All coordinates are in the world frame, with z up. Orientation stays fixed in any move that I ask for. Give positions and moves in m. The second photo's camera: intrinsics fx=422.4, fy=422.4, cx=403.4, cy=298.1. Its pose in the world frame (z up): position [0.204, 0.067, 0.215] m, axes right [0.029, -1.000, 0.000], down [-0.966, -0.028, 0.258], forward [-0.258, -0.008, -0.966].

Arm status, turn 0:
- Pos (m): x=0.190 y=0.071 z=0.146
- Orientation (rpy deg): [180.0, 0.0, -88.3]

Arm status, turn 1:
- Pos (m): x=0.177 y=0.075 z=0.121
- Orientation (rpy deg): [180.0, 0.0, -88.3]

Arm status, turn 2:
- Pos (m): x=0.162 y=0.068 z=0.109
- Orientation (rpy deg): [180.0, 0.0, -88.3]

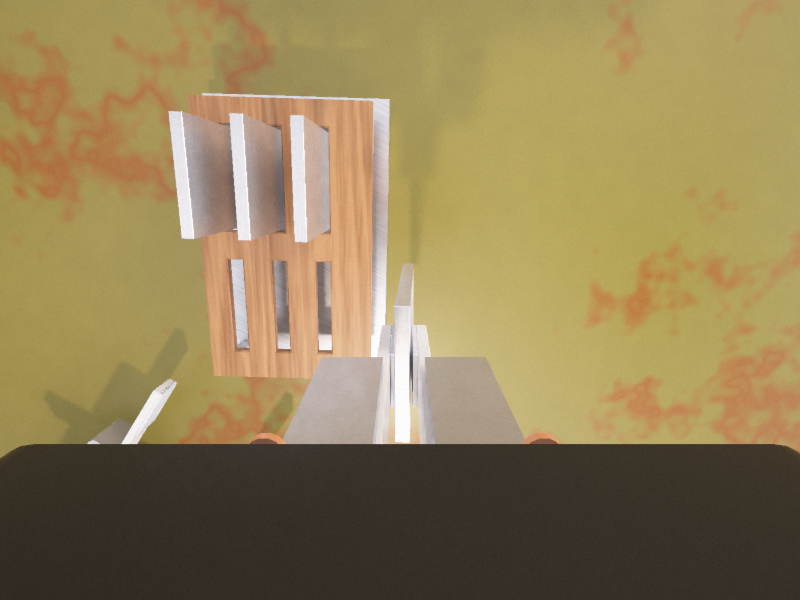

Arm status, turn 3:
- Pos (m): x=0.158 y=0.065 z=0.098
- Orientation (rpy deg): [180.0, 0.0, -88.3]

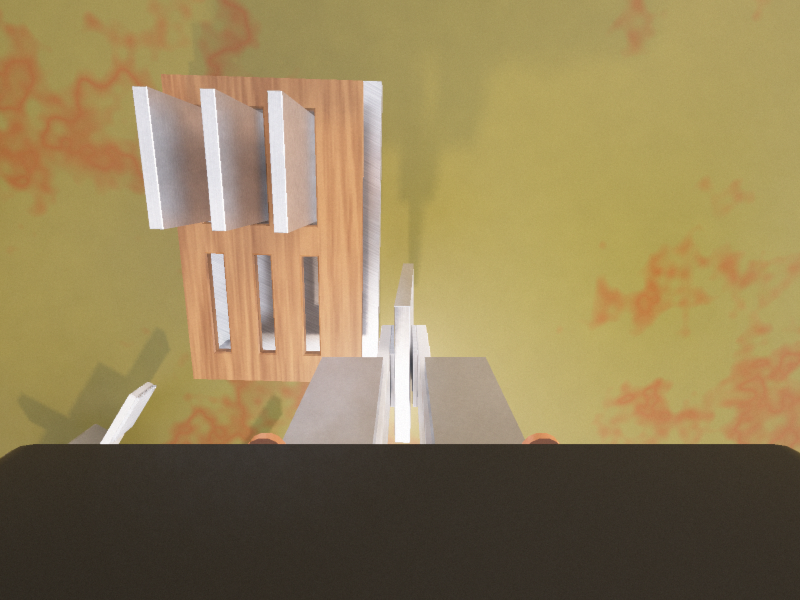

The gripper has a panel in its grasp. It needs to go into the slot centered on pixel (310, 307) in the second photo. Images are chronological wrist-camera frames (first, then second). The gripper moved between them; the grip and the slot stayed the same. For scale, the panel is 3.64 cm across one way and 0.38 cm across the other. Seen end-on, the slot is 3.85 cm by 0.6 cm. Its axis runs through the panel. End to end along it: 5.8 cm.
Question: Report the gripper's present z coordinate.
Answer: 0.098 m
